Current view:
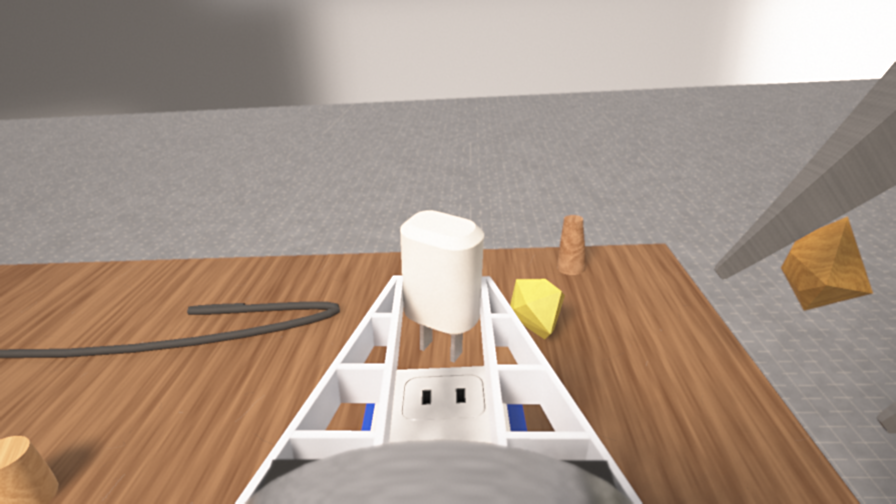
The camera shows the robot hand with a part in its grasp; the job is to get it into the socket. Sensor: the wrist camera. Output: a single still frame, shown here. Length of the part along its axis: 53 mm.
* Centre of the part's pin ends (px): (441, 351)
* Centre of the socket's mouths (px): (443, 396)
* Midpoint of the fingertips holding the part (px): (441, 288)
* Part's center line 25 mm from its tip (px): (441, 296)
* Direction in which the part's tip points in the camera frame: [-0.01, 0.86, 0.51]
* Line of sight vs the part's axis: 49°
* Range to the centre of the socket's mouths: 21.3 cm
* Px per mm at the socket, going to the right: 2.7
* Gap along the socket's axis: 16 mm
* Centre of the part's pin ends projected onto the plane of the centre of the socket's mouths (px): (443, 386)

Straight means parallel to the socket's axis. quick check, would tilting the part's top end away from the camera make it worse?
no

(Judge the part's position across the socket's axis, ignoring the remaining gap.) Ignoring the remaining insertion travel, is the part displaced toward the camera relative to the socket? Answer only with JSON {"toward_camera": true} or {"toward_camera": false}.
{"toward_camera": false}

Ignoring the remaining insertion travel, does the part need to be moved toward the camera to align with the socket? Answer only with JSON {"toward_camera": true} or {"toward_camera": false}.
{"toward_camera": true}

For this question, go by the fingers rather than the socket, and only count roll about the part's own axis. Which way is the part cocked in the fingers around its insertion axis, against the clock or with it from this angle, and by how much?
With the clock, 29°

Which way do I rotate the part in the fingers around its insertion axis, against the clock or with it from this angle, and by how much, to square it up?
Against the clock, 29°

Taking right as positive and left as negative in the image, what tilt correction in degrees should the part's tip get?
3°

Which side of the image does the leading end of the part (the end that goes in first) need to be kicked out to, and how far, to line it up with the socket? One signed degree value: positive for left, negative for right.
-3°

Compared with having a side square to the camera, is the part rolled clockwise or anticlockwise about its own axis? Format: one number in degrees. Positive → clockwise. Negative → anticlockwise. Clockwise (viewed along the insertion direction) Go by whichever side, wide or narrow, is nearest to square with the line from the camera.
29

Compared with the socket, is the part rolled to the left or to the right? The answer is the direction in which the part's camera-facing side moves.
Left

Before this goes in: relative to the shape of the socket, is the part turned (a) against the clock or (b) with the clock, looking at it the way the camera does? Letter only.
b
